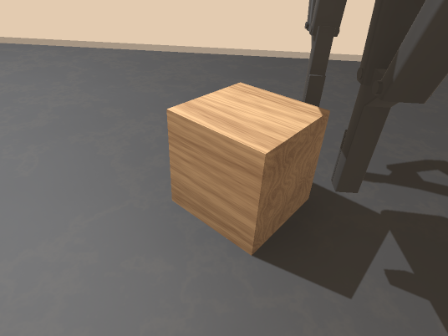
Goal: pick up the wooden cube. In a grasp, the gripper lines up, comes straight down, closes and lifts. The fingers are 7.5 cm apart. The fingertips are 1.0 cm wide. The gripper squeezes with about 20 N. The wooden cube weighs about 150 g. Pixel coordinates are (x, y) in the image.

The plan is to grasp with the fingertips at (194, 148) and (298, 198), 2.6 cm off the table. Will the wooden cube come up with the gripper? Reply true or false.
true
